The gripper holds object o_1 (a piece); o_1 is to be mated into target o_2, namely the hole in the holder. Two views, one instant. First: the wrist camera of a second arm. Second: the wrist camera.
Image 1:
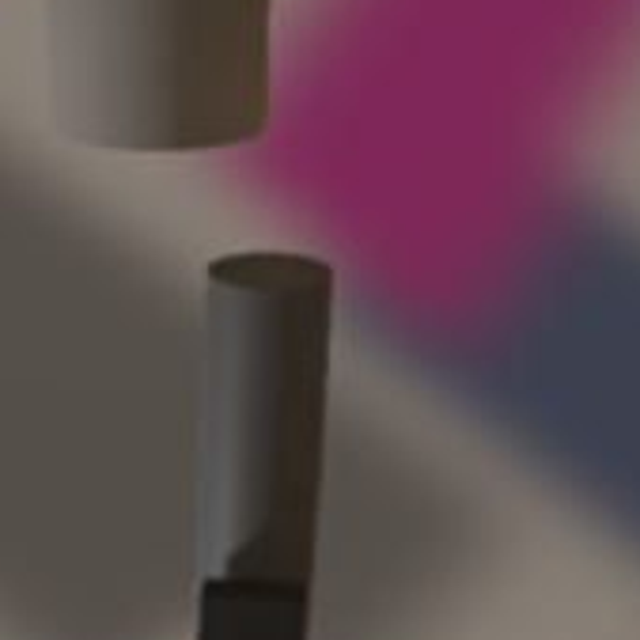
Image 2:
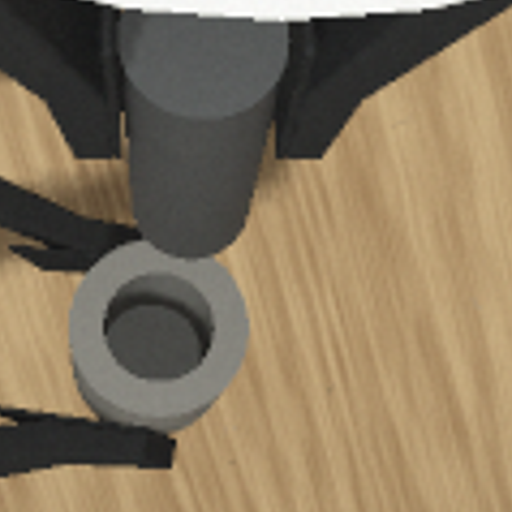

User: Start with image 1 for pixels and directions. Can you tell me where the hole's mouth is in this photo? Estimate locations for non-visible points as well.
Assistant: (156, 123)

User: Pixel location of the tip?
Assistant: (269, 270)

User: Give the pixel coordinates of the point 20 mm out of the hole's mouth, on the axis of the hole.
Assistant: (155, 264)

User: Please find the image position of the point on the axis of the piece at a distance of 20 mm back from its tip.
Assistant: (264, 401)

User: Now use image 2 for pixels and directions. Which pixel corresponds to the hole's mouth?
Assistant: (159, 326)

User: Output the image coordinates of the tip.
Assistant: (190, 201)

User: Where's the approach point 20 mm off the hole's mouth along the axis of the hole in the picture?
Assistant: (165, 304)

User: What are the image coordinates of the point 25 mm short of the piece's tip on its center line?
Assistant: (194, 153)

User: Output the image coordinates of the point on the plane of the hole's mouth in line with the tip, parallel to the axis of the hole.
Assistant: (181, 234)

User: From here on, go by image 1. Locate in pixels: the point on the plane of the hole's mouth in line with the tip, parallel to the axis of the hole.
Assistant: (274, 120)

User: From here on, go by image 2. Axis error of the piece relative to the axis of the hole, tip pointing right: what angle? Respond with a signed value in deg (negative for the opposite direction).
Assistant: 3

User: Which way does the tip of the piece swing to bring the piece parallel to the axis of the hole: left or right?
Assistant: left

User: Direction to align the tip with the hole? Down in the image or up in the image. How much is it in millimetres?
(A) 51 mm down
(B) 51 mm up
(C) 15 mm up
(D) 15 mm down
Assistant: D

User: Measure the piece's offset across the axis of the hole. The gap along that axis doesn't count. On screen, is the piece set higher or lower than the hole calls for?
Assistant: higher

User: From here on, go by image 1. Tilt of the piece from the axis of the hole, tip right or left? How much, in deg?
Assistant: 0°

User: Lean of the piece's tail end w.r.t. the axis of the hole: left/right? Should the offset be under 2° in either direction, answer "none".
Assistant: none
